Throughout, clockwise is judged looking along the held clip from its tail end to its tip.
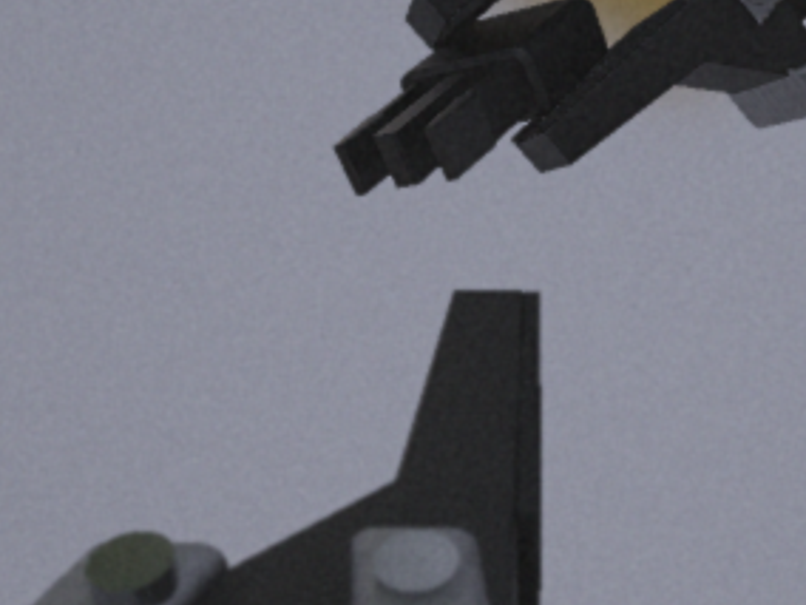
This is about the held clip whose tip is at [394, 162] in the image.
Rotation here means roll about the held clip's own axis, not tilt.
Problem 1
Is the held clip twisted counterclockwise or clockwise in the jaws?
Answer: Counterclockwise
